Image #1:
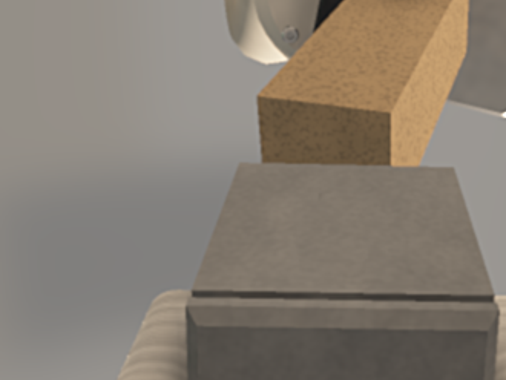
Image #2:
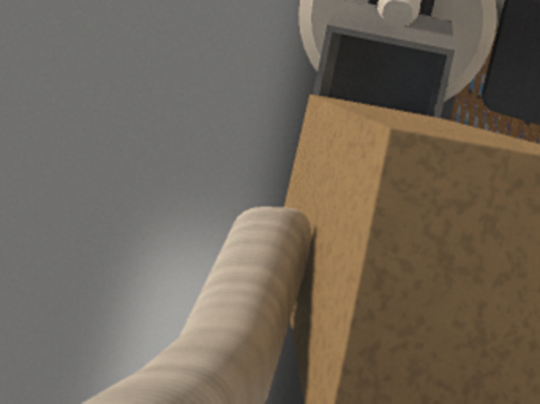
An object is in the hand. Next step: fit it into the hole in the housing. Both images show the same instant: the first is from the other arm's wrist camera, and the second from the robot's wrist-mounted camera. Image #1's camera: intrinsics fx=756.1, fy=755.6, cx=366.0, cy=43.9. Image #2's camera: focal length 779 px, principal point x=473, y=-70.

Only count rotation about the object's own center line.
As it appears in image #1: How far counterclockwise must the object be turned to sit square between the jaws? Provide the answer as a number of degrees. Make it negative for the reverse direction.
-9
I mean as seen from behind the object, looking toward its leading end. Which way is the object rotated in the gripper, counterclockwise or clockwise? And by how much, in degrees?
9° clockwise
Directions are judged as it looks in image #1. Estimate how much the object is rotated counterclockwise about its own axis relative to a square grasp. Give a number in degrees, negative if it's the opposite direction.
+9
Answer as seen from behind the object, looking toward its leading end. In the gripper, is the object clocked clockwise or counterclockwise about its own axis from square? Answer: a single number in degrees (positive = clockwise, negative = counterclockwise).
+9
